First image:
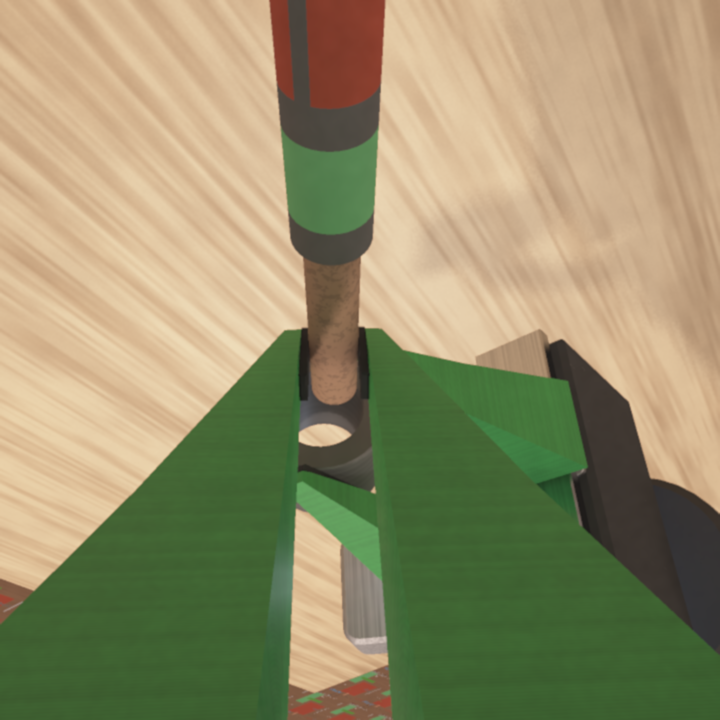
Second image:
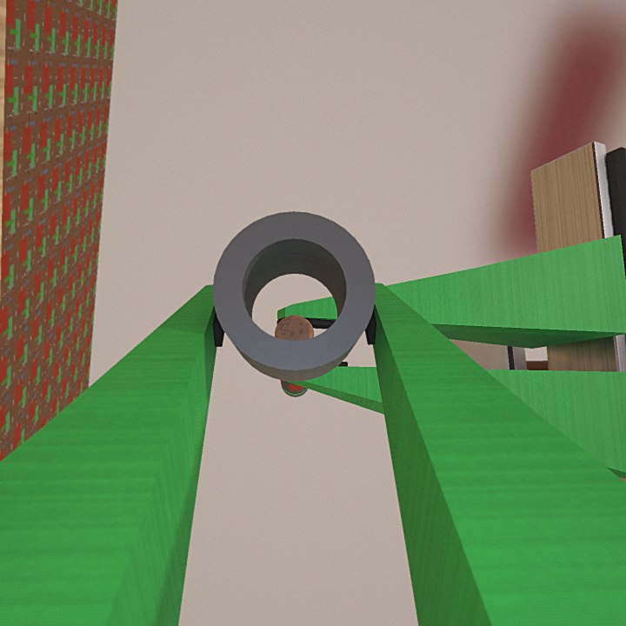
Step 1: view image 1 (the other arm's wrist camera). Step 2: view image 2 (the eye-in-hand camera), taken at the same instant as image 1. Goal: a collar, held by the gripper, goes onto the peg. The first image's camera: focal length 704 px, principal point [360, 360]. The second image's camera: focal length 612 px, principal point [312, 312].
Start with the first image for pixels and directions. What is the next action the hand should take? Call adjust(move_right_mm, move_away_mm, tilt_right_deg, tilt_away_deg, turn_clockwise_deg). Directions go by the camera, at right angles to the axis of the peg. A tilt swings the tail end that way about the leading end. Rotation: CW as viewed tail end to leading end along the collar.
adjust(2.5, 0.1, 0, 0, 0)

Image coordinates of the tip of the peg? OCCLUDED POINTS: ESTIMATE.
[334, 387]

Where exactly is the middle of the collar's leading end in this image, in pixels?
[320, 407]

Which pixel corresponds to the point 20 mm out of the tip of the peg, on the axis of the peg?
[335, 438]

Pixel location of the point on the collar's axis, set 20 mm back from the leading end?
[323, 454]

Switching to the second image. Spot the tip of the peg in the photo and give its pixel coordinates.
[294, 333]

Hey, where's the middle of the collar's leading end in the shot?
[294, 315]

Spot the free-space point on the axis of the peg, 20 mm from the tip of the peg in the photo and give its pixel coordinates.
[293, 315]

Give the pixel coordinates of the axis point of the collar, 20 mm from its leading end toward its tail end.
[294, 291]

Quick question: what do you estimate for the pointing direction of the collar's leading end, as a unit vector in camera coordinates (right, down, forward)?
[-0.03, 0.19, 0.98]

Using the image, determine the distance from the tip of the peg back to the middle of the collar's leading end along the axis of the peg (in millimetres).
6.6 mm

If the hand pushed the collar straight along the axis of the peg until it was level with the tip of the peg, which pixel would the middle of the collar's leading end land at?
[294, 321]

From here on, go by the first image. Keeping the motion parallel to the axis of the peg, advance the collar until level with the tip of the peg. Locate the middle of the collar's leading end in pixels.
[320, 388]
